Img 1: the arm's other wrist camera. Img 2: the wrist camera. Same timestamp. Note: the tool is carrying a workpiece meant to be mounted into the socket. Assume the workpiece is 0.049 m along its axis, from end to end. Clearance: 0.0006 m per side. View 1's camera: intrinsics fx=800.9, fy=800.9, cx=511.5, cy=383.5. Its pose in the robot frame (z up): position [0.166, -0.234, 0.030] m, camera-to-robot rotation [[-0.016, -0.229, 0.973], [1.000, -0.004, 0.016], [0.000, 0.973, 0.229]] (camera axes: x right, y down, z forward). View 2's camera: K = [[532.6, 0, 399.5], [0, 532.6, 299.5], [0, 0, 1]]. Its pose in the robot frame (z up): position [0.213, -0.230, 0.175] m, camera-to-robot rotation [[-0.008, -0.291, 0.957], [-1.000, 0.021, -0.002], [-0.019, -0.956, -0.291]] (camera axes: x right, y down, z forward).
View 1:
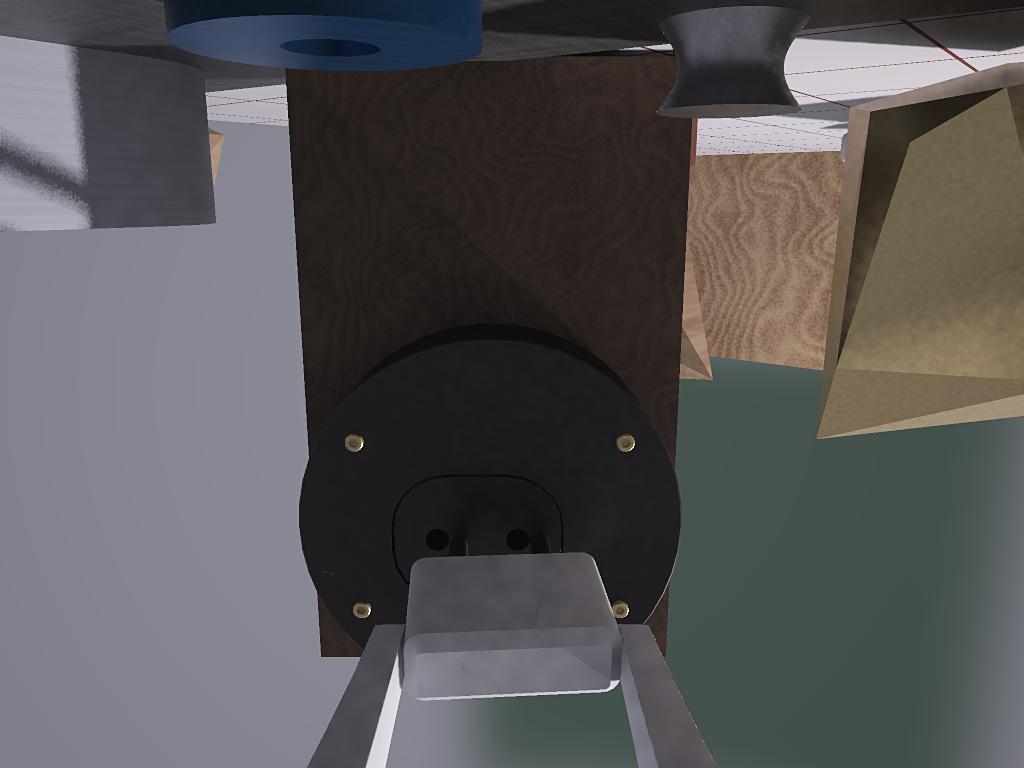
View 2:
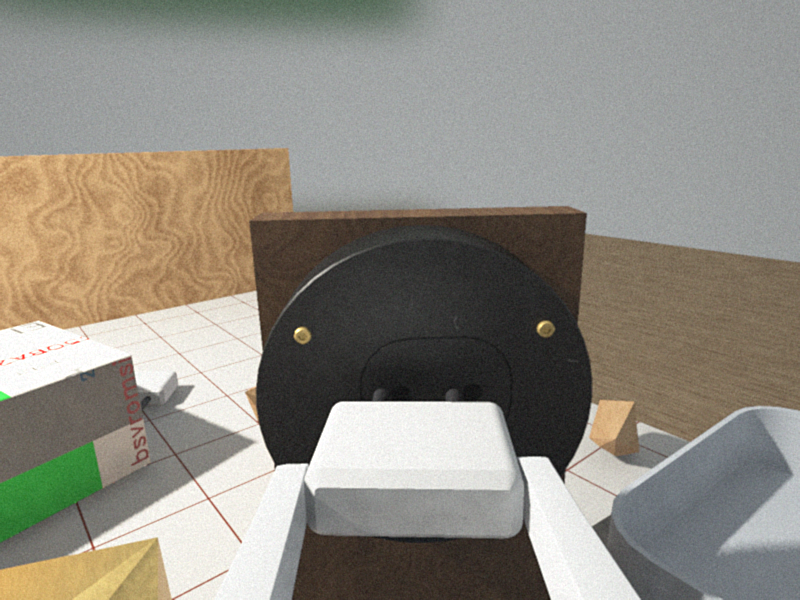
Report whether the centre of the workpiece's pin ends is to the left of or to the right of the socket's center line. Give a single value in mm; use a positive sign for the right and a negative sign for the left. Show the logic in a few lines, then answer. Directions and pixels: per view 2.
Tip at [417, 395], socket at [436, 394]
Gap along the axis ≈ 1.0 mm
Pushed straight in, it lands at [417, 393]
Its miss has a component of 18.6 px to the left
Scale that way ≈ 3.76 px/mm
Offset = 18.6 / 3.76 = 4.9 mm
So: -4.9
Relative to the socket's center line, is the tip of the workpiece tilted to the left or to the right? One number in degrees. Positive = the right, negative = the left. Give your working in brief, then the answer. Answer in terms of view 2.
Tip at [417, 395]
30 mm back along its center line: [415, 455]
If it were straight, that would be at [425, 461]
The difference has a component of 9.5 px to the left
At about 4.76 px/mm, that's 9.5 / 4.76 = 2.0 mm
Its back end leans asin(2.0 / 30) = 4° that way, so its tip points to the right
So: 4
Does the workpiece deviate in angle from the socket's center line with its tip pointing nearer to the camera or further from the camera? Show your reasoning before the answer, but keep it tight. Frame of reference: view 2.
Tip at [417, 395]
30 mm back along its center line: [415, 455]
If it were straight, that would be at [425, 461]
The difference has a component of 7.6 px nearer to the camera
At about 4.14 px/mm, that's 7.6 / 4.14 = 1.8 mm
Its back end leans asin(1.8 / 30) = 3° that way, so its tip points further from the camera
So: further
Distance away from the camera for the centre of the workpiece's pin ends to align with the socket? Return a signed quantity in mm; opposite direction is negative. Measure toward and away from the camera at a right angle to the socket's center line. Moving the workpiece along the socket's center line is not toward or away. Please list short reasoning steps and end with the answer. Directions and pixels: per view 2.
View 2: tip at [417, 395], socket at [436, 394]
View 1: tip at [498, 542], socket at [477, 539]
Let g be the gap along the axis, d the offset away from view 2's camera, and s the offset to the right in view 2
s ≈ -5.0 mm
In view 2 it looks -0.5 mm out along the axis: 0.46 g + 0.89 d + 0.03 s = -0.5
In view 1 it looks 0.2 mm out along the axis: 0.41 g - 0.88 d + 0.22 s = 0.2
Solving: g = 1.1 mm, d = -1.0 mm
So: 1.0
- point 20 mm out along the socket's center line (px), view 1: [473, 579]
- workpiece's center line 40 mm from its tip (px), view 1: [511, 642]
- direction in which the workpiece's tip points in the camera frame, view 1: [-0.07, -0.28, 0.96]
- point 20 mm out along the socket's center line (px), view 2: [444, 434]
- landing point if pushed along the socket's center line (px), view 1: [498, 540]
